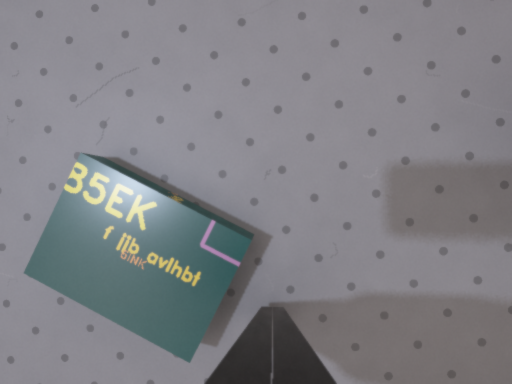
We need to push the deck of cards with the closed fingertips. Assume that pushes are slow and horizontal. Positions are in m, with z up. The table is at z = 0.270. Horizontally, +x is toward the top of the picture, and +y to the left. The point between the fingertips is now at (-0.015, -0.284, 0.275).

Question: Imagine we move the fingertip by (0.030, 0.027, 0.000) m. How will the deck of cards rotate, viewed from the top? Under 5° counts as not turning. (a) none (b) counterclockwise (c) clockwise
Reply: b
